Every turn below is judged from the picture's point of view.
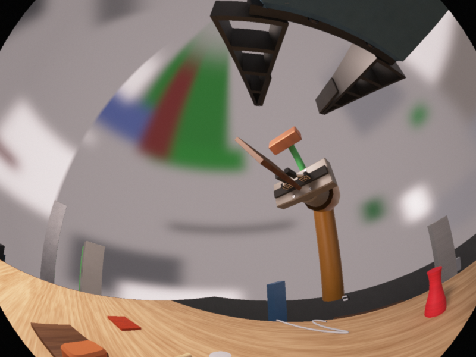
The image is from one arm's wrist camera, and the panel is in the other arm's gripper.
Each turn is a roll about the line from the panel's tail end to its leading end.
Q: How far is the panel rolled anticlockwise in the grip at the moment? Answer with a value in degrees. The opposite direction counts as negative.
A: +31
